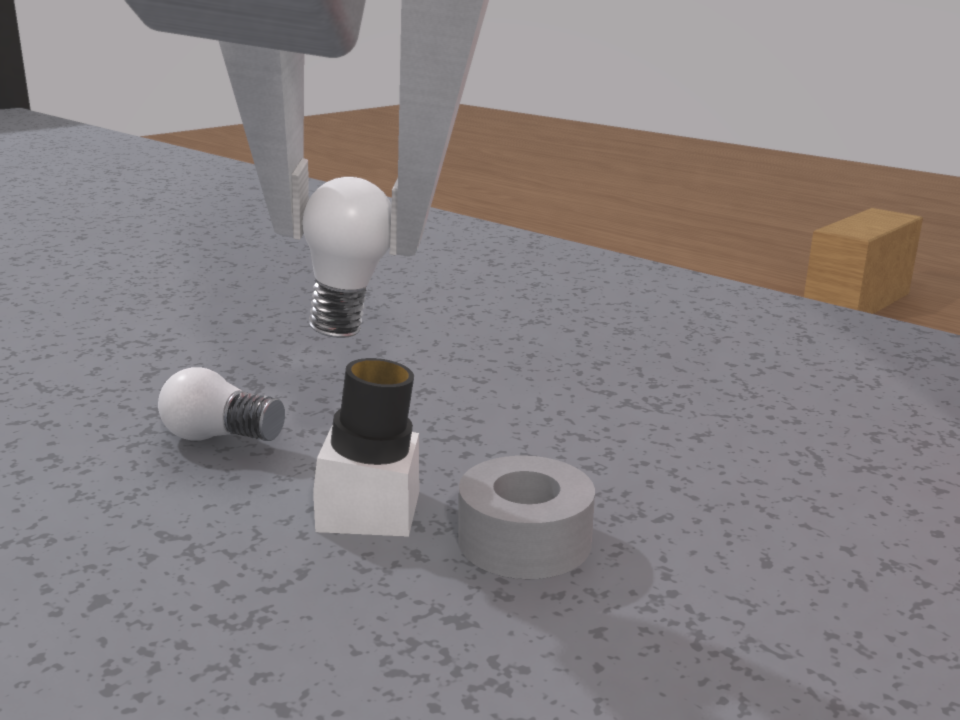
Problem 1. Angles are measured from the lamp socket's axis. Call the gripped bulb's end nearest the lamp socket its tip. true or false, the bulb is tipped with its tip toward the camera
false
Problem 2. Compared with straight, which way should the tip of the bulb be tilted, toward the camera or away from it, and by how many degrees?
Toward the camera, 3°
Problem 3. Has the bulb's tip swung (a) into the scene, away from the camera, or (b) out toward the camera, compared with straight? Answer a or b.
a
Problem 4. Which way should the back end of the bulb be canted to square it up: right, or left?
It should be canted left.
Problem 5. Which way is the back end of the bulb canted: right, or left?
It's canted right.
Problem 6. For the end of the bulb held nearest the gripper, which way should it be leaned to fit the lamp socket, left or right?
left
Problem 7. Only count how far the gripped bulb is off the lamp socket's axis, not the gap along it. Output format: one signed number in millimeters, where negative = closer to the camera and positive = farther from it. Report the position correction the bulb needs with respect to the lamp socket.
-5.4
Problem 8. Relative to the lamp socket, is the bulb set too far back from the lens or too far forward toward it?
Too far back from the lens, 5.4 mm.
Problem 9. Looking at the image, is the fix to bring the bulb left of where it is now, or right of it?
The fix is to bring it right.
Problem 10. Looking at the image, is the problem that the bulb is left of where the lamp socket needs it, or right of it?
It's left of it.
